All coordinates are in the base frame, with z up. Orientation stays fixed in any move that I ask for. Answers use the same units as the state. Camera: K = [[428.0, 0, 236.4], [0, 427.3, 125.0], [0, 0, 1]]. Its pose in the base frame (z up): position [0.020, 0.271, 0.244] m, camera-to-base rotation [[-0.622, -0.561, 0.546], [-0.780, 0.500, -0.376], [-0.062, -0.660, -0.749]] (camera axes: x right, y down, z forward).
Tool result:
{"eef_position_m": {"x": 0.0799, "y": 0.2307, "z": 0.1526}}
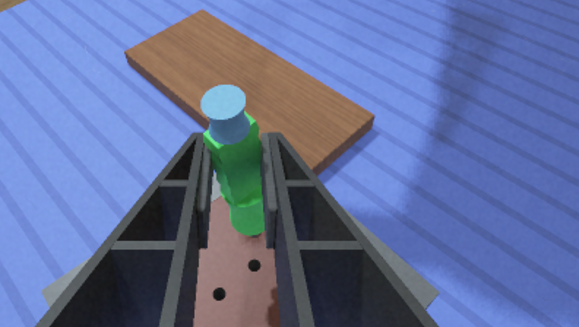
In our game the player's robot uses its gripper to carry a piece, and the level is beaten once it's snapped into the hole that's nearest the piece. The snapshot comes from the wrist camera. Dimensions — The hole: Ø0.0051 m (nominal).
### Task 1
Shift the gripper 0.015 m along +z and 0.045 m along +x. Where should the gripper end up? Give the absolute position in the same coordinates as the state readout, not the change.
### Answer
{"x": 0.1249, "y": 0.2307, "z": 0.1676}
